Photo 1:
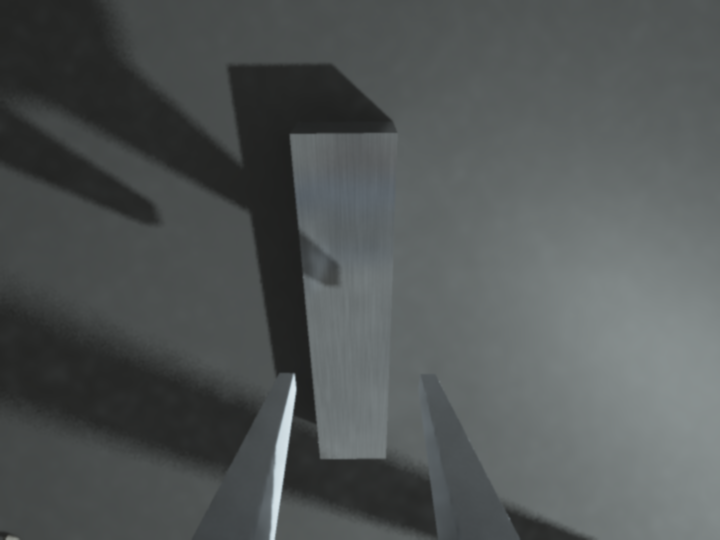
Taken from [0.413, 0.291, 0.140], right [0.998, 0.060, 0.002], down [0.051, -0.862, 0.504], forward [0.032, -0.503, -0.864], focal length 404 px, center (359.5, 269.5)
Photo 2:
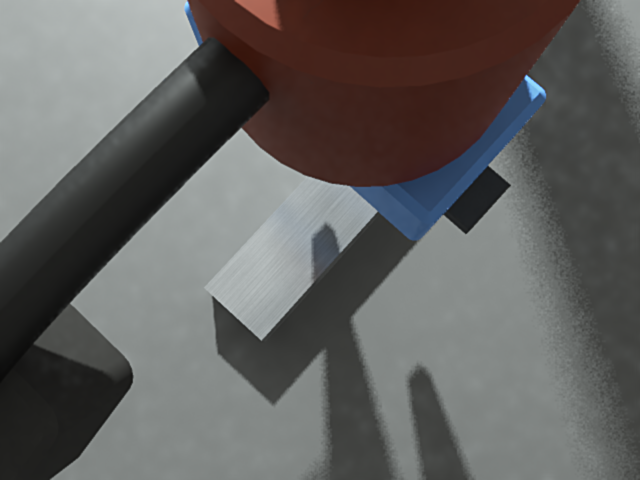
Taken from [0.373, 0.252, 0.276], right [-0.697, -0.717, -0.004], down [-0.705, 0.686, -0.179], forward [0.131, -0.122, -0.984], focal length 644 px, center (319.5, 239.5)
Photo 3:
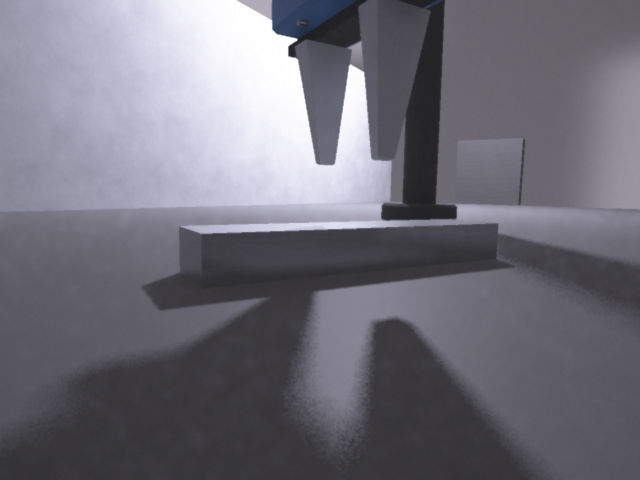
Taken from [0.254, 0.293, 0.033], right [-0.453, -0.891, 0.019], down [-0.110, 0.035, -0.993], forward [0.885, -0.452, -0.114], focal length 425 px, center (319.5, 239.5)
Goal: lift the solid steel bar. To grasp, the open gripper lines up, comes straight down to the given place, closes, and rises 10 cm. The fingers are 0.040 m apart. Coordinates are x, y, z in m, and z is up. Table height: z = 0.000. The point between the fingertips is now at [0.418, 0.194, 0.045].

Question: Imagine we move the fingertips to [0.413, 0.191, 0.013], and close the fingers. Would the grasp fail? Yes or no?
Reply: No

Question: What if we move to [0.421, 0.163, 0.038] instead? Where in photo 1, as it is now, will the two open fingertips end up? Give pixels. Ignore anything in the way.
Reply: [306, 425] and [412, 426]

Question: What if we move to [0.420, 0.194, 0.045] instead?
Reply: [302, 381] and [426, 381]
